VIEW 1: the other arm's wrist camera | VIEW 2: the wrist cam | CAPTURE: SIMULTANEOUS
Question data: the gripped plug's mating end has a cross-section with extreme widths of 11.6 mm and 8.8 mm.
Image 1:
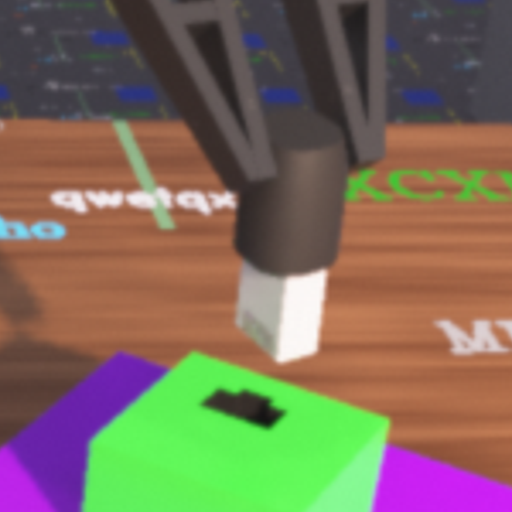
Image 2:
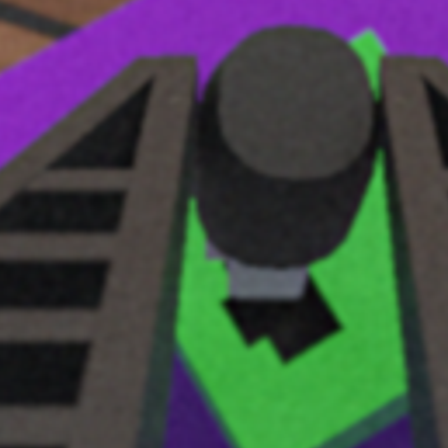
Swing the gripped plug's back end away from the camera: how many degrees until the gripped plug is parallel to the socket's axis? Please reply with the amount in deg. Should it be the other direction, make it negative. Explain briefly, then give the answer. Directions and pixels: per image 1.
If it were straight, the gripped plug would be seen about 62° from end-on
It's seen about 58° from end-on
Its back end leans 62 - 58 = 4° towards the camera, so its leading end points away from the camera
Final answer: +4
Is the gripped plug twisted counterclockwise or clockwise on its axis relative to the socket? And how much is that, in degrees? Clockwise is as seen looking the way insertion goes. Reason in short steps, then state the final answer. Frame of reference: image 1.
Across its leading end, its midline runs from (250, 346) to (299, 332)
Matched to the socket, that would run from (262, 352) to (287, 325)
So it's rolled about 31° clockwise
Final answer: 31 deg clockwise
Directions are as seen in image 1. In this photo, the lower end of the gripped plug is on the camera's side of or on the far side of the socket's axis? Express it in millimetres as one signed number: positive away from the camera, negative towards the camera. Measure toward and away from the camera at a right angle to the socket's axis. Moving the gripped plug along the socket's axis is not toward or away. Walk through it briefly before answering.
Image 1: leading end at (274, 339), socket at (243, 408)
Image 2: leading end at (263, 236), socket at (282, 295)
Let g be the gap along the axis, d the offset away from image 1's camera, and s the offset to the right in image 1
s ≈ 3.0 mm
In image 1 it looks 11.0 mm out along the axis: 0.87 g + 0.5 d = 11.0
In image 2 it looks 5.5 mm out along the axis: 0.22 g - 0.75 d + 0.62 s = 5.5
Solving: g = 13.2 mm, d = -1.0 mm
Final answer: -1.0
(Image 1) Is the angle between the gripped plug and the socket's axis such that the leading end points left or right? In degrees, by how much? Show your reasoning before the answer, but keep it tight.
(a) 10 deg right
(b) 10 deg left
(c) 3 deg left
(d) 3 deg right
Leading end at (274, 339)
30 mm back along its center line: (295, 160)
If it were straight, that would be at (306, 154)
The difference has a component of 9.8 px left
At about 7.08 px/mm, that's 9.8 / 7.08 = 1.4 mm
Its back end leans asin(1.4 / 30) = 3° that way, so its leading end points right
Final answer: d
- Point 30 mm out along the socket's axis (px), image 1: (272, 233)
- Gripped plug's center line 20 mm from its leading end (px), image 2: (280, 165)
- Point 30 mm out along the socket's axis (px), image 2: (280, 214)
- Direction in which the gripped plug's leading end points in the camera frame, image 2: [-0.08, 0.40, 0.91]
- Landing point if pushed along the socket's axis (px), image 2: (265, 270)
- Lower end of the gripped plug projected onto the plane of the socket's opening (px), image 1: (262, 414)
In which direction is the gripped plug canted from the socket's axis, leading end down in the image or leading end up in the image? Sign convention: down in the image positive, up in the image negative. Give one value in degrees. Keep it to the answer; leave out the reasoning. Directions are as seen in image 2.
+2
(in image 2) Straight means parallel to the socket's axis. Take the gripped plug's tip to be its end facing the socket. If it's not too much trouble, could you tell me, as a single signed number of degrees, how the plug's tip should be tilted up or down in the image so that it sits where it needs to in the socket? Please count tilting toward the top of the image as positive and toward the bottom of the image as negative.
+2°
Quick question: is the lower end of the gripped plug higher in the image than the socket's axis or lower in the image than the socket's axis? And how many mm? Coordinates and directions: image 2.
2.6 mm higher
